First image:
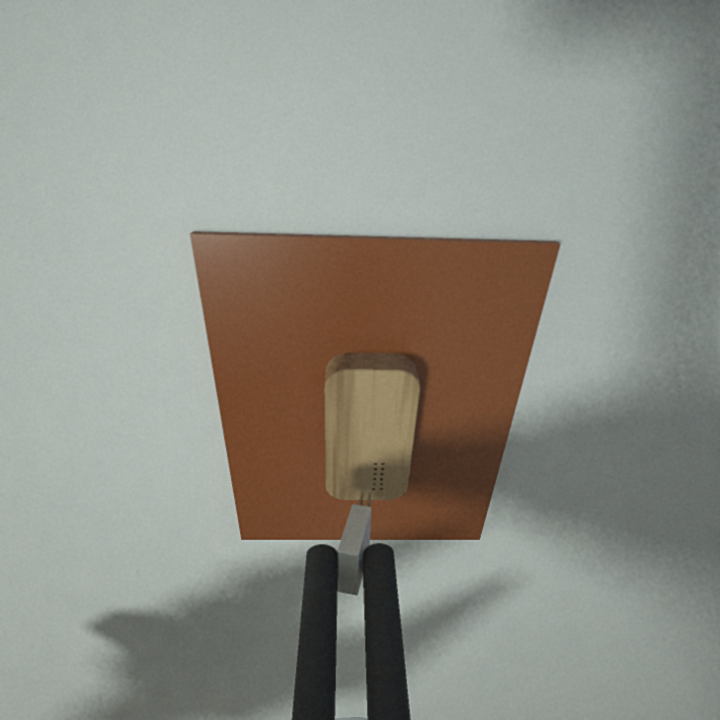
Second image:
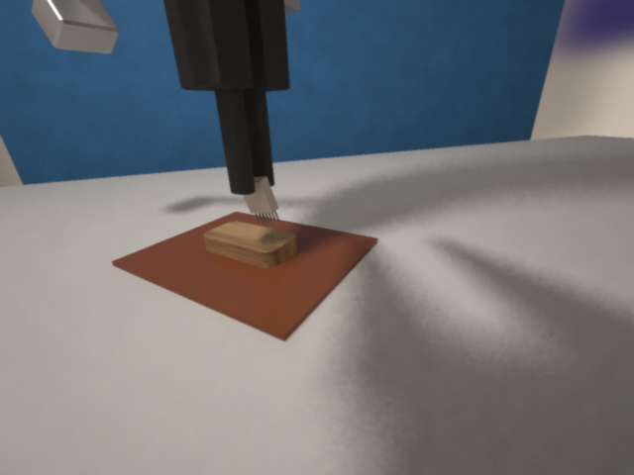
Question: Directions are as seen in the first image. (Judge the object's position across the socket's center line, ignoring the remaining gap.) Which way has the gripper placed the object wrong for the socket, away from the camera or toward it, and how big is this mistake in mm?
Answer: Away from the camera, 2 mm.
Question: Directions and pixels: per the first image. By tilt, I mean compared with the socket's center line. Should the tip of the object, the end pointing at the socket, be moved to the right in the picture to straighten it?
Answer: No
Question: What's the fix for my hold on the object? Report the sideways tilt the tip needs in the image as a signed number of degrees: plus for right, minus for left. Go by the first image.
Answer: -13°
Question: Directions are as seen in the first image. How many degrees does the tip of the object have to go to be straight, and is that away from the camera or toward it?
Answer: 9°, toward the camera
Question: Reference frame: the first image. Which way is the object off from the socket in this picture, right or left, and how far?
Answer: Left, 5 mm
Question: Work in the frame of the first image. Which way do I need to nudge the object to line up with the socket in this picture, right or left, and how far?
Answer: Right, 5 mm
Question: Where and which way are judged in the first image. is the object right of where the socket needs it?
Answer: no
